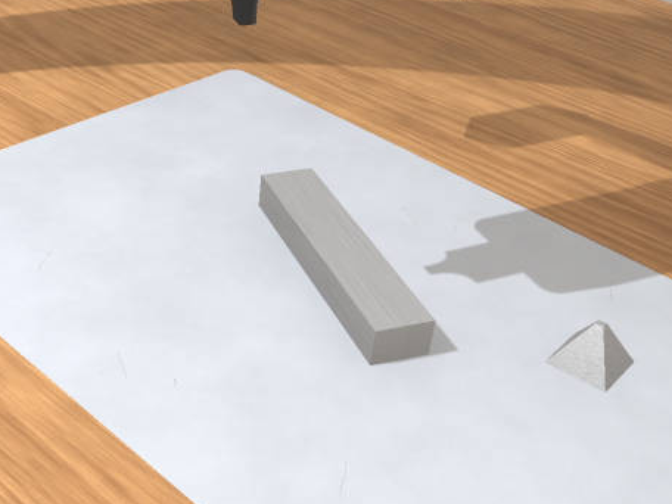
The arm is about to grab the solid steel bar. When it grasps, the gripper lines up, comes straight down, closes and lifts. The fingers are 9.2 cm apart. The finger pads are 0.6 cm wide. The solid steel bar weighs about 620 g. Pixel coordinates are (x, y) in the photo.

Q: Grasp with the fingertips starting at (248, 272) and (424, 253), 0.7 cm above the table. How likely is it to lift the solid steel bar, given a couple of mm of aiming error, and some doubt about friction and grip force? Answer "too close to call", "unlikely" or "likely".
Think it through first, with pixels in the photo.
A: Way in: clear.
The fingers overlap it by 1.2 cm from their tips.
Width at the pads: 2.9 cm
Once gripped, the pads press on it about 5° from head-on.
Weight: about 620 g
Center of mass: (338, 257), 0.2 cm horizontally from the middle of where it's gripped
The pads can hold that.
Answer: likely
